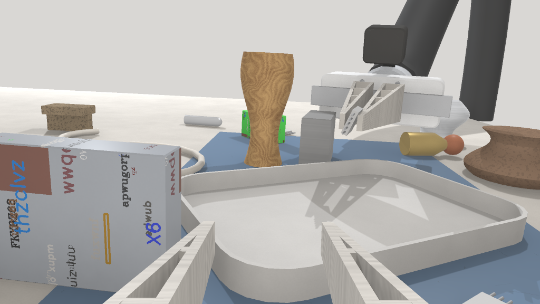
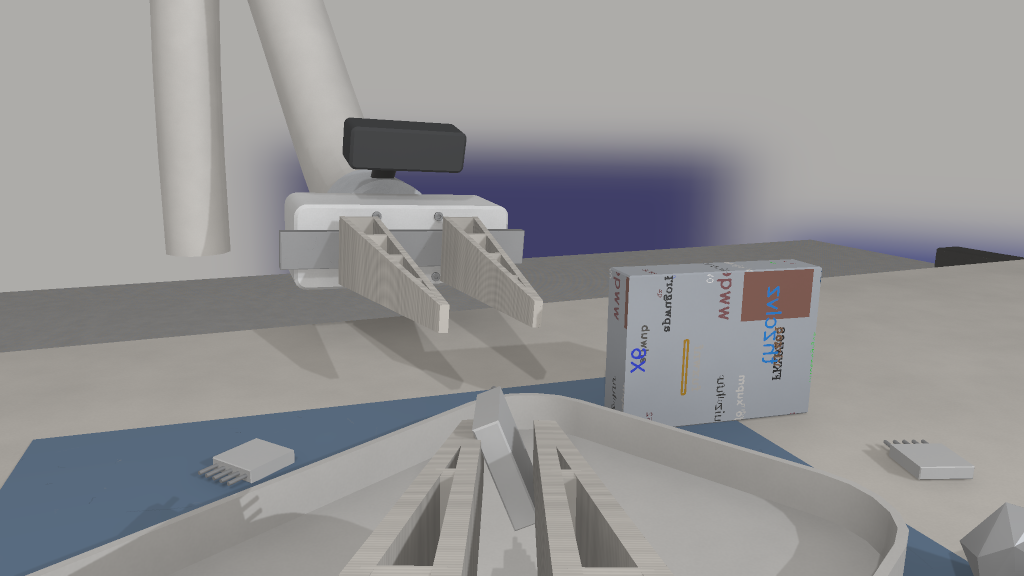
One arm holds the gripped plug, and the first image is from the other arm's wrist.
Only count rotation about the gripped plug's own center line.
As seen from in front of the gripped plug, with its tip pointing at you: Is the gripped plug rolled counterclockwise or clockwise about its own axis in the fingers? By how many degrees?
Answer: 22° clockwise
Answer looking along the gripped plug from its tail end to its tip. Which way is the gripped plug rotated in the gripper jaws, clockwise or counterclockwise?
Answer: Counterclockwise
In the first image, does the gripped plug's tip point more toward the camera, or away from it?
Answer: Toward
